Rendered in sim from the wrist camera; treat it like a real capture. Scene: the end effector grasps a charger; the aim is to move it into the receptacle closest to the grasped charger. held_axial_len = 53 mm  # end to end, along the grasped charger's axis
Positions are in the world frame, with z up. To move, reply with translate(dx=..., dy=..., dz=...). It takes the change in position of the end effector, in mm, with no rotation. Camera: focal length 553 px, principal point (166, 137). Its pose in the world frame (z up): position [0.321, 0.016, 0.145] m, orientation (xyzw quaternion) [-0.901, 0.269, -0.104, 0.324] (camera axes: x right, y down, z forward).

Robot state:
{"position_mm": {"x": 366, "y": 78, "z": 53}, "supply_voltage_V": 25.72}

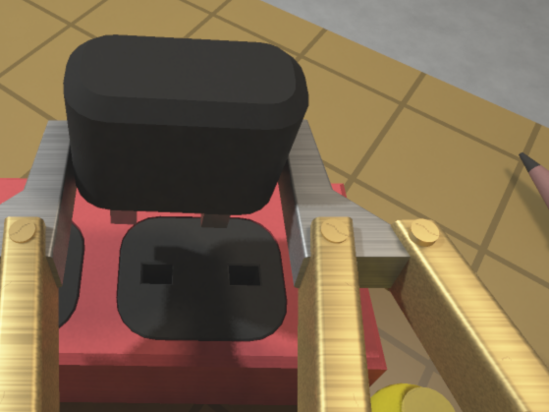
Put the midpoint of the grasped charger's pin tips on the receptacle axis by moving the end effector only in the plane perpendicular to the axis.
translate(dx=2, dy=-12, dz=0)
